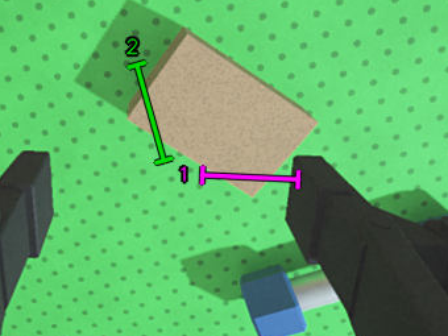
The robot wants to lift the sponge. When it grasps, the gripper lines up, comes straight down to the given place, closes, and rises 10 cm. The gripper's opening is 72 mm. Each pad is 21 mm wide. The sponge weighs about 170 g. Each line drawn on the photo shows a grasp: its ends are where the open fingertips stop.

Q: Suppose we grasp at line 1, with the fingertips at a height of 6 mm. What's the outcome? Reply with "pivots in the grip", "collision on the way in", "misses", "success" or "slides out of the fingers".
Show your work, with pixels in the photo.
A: Open fingertips: (202, 175) and (298, 179)
Way in: clear.
The fingers overlap it by 23 mm from their tips.
They meet a corner or a slope.
That's too steep for friction to hold.
Answer: slides out of the fingers
